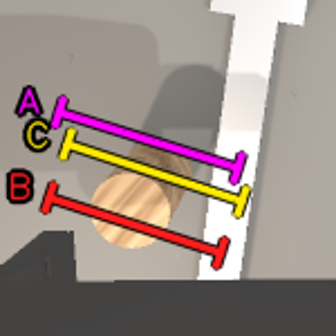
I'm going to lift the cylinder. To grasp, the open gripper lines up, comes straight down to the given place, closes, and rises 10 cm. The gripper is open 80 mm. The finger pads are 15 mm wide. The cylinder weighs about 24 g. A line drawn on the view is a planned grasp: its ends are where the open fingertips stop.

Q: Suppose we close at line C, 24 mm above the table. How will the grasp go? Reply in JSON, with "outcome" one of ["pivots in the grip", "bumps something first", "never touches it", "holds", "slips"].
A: {"outcome": "holds"}
